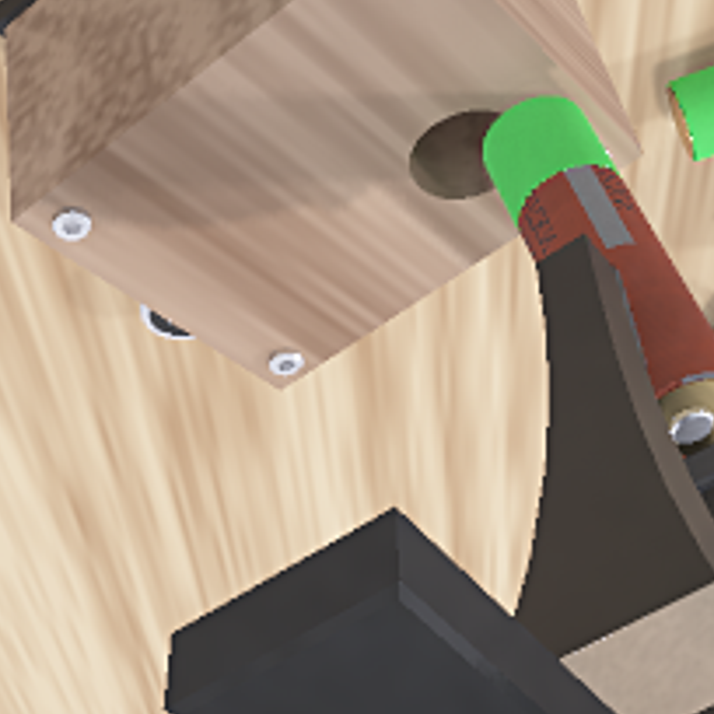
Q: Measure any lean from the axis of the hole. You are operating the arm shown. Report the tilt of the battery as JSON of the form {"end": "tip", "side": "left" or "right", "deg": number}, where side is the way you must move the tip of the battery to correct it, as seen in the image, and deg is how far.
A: {"end": "tip", "side": "right", "deg": 6}
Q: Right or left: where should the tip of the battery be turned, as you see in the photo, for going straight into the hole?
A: right
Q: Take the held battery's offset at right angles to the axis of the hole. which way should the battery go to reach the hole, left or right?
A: left
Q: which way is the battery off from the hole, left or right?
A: right
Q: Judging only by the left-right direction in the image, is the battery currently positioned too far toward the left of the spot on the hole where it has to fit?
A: No
